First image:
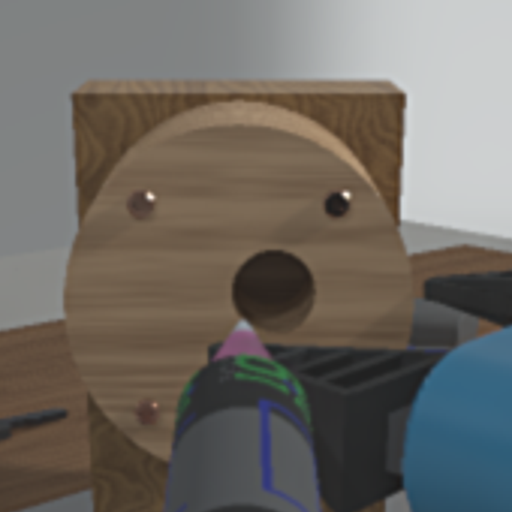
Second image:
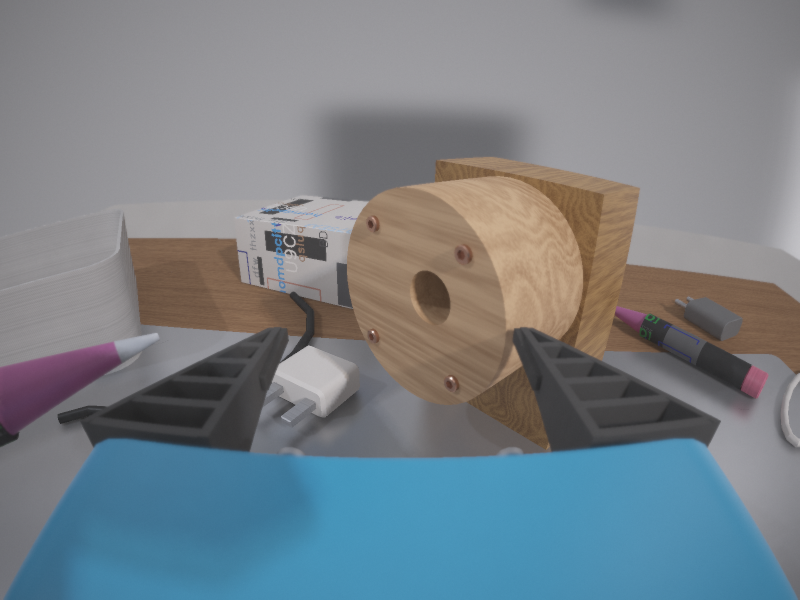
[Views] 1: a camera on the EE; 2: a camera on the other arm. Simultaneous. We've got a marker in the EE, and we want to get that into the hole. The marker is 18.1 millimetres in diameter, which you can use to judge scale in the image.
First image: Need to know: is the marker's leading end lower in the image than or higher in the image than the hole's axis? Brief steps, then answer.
Leading end at (243, 326), hole at (273, 293)
Gap along the axis ≈ 83.3 mm
Pushed straight in, it lands at (242, 234)
Its miss has a component of 58.5 px up in the image
Scale that way ≈ 4.67 px/mm
Offset = 58.5 / 4.67 = 12.5 mm
Final answer: Higher
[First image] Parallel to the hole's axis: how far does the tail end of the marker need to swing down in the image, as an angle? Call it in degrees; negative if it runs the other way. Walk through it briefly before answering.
Leading end at (243, 326)
50 mm back along its center line: (242, 438)
If it were straight, that would be at (243, 417)
The difference has a component of 21.3 px down in the image
At about 7.41 px/mm, that's 21.3 / 7.41 = 2.9 mm
Its tail end leans asin(2.9 / 50) = 3° that way, so its leading end points up in the image
Final answer: -3
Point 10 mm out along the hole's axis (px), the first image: (274, 303)
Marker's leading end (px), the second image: (158, 336)
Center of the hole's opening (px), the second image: (429, 298)
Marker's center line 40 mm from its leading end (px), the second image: (11, 397)
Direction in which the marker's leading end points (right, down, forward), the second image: [0.75, -0.33, 0.58]
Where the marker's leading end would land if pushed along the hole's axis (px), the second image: (416, 256)
